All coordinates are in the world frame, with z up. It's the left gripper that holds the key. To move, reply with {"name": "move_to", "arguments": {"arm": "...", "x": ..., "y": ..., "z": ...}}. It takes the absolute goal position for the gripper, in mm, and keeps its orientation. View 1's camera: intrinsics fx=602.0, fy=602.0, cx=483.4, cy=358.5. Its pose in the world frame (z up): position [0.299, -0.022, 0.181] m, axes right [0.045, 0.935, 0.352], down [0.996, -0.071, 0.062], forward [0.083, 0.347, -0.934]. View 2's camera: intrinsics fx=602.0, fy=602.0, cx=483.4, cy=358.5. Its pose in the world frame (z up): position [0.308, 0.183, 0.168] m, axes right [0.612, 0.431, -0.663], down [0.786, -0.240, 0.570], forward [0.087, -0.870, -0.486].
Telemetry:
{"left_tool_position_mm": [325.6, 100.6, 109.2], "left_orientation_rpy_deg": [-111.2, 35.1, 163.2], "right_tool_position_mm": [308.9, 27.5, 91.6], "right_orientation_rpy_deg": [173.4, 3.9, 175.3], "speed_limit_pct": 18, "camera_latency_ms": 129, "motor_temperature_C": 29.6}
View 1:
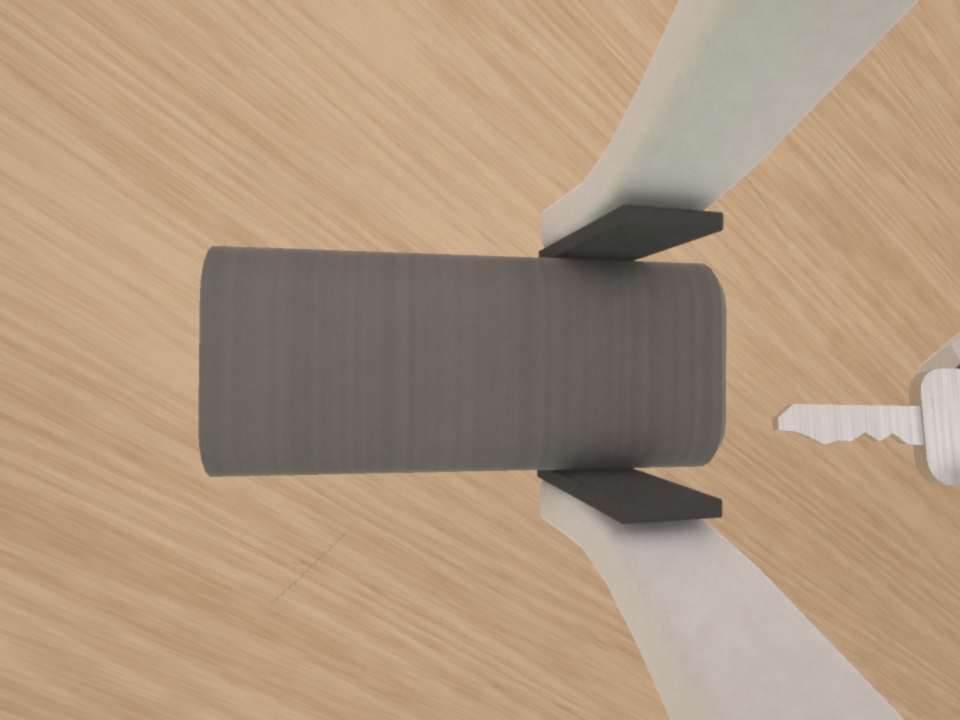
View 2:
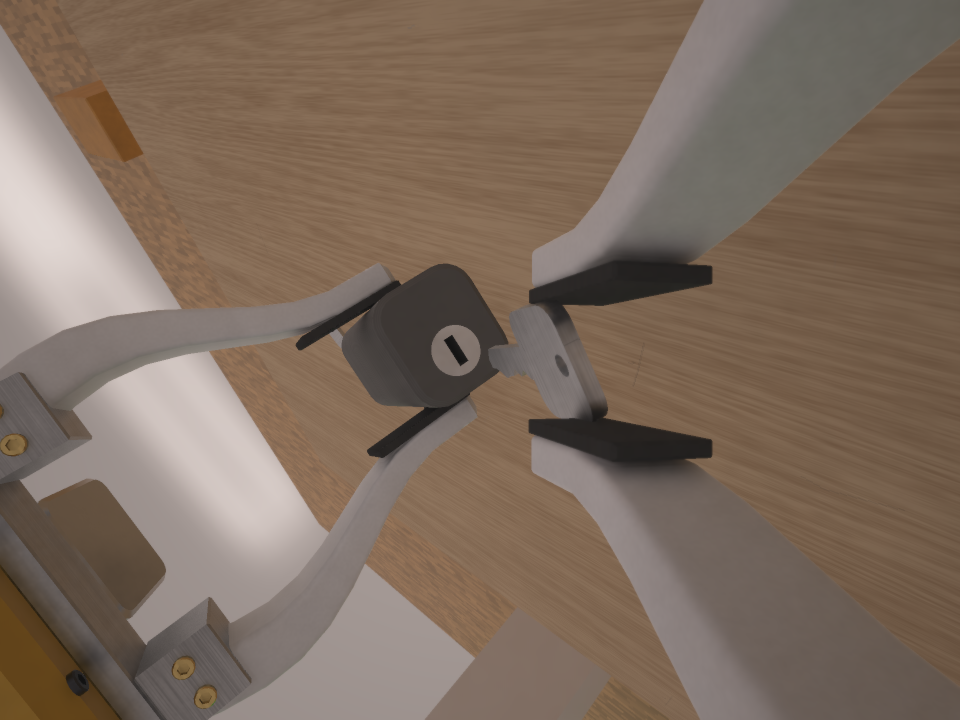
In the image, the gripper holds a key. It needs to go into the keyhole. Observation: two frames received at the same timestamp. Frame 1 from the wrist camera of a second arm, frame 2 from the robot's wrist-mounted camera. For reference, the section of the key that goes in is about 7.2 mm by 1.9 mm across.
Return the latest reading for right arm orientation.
[173.4, 3.9, 175.3]
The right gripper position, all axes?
[308.9, 27.5, 91.6]
